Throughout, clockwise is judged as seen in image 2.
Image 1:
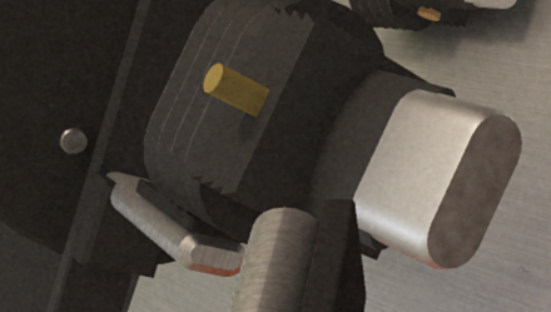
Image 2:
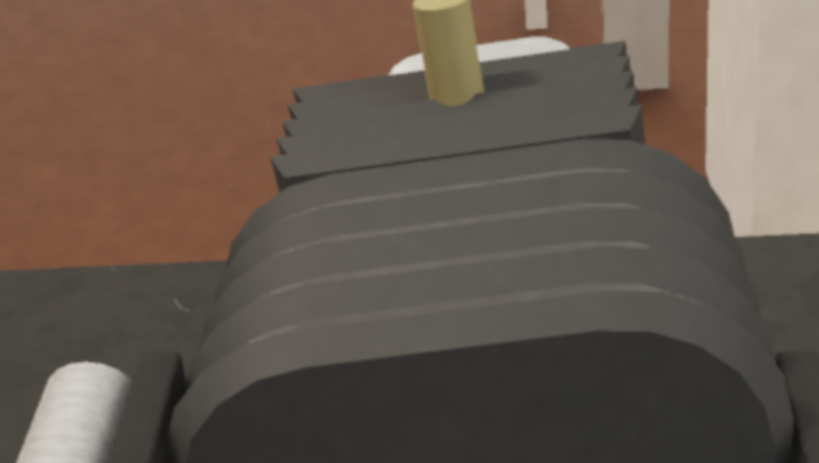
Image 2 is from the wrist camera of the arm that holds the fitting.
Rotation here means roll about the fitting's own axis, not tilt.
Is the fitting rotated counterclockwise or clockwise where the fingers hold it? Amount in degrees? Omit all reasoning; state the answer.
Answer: Counterclockwise, 9°
